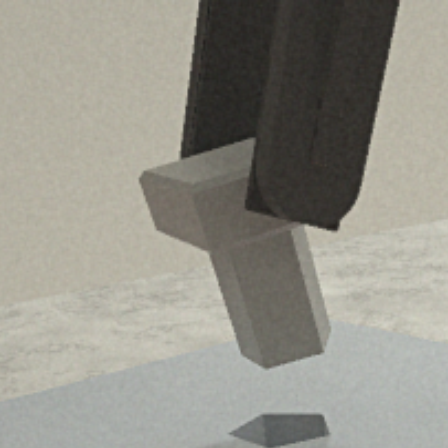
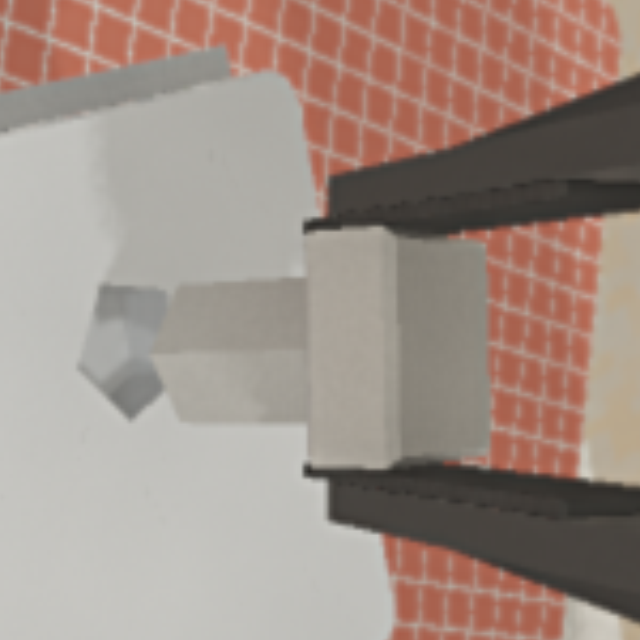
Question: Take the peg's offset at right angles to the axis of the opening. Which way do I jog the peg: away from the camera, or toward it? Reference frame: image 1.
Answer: toward
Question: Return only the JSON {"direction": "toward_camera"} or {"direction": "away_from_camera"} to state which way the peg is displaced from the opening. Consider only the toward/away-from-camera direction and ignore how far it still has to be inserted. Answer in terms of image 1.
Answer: {"direction": "away_from_camera"}
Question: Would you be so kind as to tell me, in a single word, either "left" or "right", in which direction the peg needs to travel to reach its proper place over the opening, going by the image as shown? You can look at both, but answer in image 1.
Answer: left
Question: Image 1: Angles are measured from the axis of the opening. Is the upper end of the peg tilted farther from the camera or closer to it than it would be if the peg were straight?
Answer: closer
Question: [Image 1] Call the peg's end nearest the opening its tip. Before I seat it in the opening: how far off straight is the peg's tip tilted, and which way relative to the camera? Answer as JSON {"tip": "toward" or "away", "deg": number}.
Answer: {"tip": "away", "deg": 6}
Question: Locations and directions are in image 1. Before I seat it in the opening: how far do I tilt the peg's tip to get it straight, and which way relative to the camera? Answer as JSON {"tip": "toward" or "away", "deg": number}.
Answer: {"tip": "toward", "deg": 6}
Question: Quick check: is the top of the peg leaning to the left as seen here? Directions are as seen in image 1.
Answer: Yes.
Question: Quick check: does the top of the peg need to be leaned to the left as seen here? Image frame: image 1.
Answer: No.
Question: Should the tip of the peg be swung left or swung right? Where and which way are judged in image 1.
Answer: It should be swung left.
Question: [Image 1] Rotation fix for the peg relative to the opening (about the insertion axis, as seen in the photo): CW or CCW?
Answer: CCW
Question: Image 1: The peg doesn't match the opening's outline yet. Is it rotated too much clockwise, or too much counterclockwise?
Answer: It's rotated too much clockwise.
